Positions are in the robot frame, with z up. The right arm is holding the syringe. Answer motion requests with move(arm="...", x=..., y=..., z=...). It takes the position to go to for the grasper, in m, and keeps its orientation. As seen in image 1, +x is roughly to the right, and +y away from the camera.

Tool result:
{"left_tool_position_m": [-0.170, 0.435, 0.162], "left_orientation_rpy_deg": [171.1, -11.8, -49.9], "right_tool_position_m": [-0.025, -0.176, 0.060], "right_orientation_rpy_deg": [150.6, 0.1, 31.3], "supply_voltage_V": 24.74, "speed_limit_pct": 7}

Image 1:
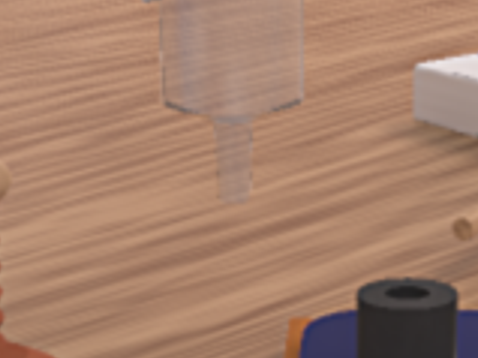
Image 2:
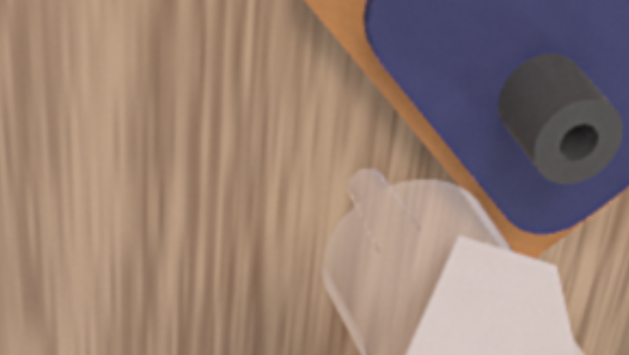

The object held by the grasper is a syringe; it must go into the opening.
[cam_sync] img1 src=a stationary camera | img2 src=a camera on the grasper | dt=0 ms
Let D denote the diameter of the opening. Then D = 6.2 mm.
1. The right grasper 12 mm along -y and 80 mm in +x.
move(arm="right", x=0.055, y=-0.188, z=0.060)
